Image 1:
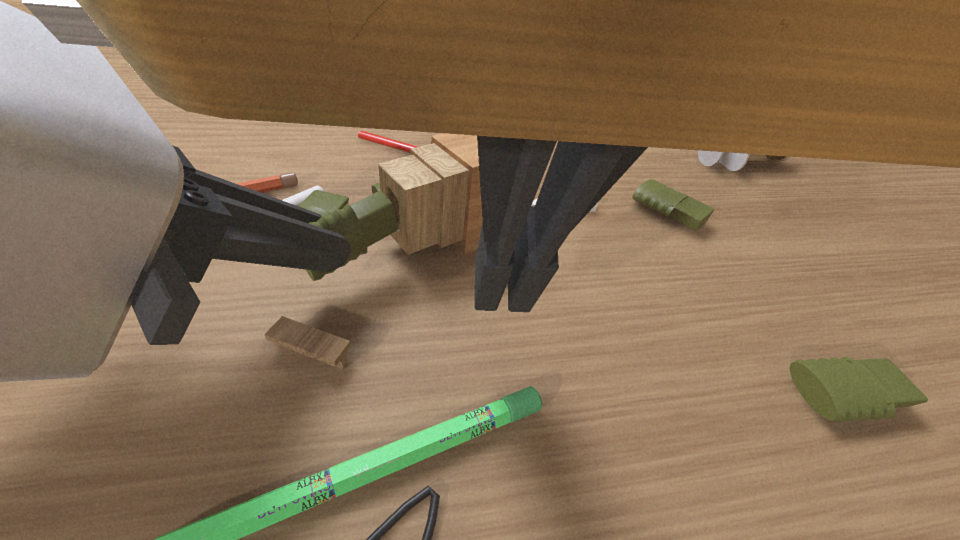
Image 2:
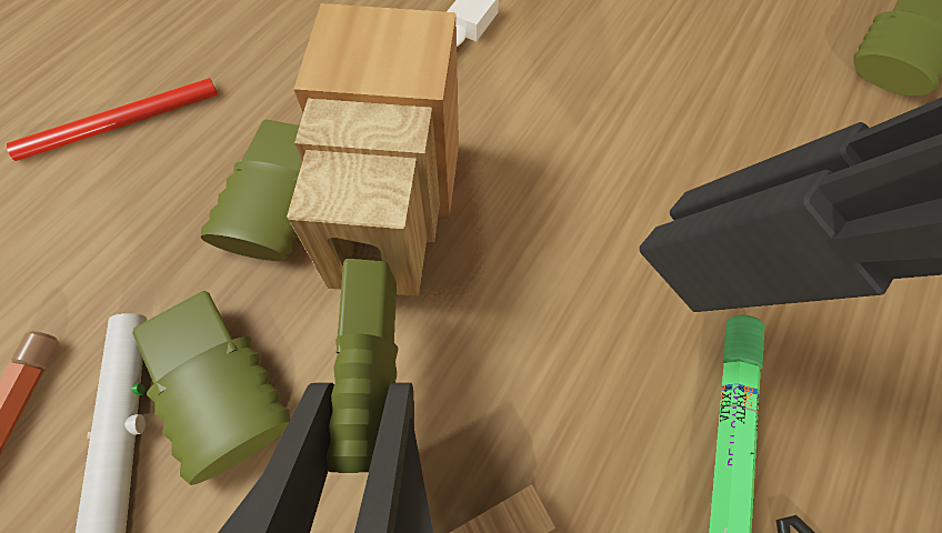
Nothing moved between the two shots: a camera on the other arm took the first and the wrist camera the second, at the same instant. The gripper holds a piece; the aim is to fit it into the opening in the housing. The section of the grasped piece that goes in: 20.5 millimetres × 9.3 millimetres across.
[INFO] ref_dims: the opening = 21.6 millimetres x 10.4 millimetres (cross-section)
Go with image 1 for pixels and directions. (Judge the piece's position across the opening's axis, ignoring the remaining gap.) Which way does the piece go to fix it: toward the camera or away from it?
Away from the camera, 5 mm.
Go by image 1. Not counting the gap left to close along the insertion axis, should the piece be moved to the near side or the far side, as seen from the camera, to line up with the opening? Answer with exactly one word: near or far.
far
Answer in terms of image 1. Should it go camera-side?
No.
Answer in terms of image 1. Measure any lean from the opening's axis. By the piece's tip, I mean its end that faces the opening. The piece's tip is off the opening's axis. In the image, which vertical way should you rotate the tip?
Down
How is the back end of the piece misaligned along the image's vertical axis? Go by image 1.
Tilted down
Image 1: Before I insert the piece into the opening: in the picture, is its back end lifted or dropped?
Dropped
